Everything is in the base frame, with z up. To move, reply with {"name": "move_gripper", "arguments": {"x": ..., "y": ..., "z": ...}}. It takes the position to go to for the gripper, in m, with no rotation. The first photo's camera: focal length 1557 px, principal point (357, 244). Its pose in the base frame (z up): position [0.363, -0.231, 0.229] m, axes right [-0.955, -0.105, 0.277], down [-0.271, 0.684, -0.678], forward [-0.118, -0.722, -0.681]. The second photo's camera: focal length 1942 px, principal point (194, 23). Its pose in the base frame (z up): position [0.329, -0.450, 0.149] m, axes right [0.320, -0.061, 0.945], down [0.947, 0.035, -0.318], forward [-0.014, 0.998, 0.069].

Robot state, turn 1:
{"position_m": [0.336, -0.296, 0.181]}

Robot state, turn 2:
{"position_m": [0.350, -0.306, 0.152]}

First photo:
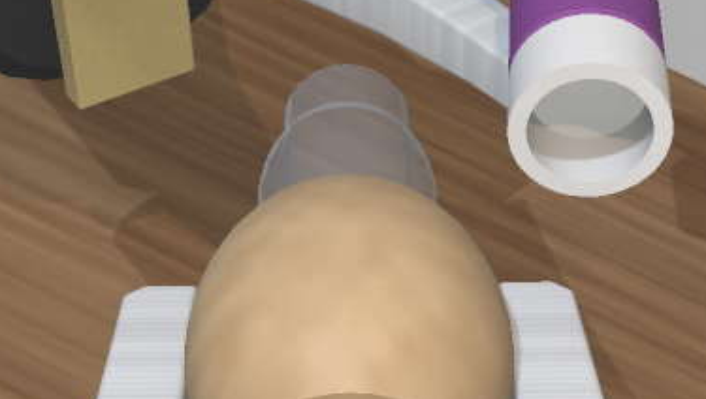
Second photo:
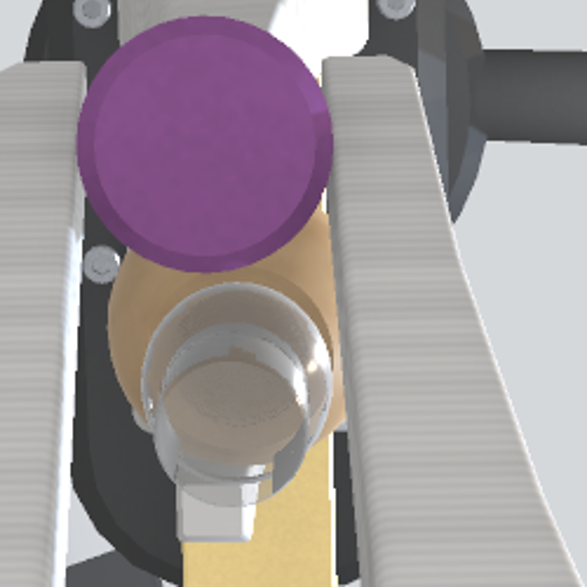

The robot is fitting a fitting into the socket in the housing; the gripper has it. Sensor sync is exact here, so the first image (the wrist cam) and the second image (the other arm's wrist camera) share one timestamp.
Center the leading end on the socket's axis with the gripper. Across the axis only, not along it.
{"name": "move_gripper", "arguments": {"x": 0.331, "y": -0.306, "z": 0.157}}
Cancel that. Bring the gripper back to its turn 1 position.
{"name": "move_gripper", "arguments": {"x": 0.336, "y": -0.296, "z": 0.181}}
